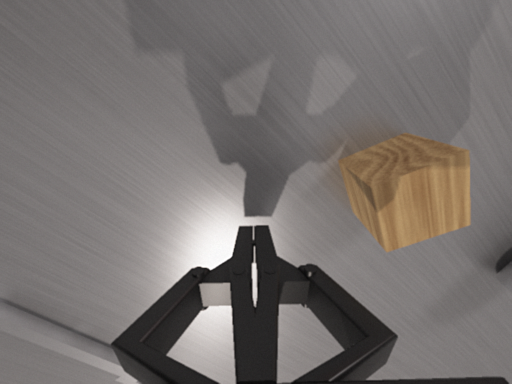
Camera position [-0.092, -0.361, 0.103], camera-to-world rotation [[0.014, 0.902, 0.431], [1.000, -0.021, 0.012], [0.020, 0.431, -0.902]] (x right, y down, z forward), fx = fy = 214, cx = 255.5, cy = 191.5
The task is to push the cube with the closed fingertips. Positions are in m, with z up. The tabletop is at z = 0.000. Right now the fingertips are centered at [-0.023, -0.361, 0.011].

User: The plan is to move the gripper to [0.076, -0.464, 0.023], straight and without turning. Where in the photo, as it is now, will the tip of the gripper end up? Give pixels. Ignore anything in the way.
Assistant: [104, 369]

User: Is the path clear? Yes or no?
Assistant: Yes

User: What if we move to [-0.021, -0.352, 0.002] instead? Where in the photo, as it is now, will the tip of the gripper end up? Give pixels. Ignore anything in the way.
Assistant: [269, 227]

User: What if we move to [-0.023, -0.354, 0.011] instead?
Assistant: [268, 234]

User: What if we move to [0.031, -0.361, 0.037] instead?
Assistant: [256, 349]

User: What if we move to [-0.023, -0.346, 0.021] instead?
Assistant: [285, 247]
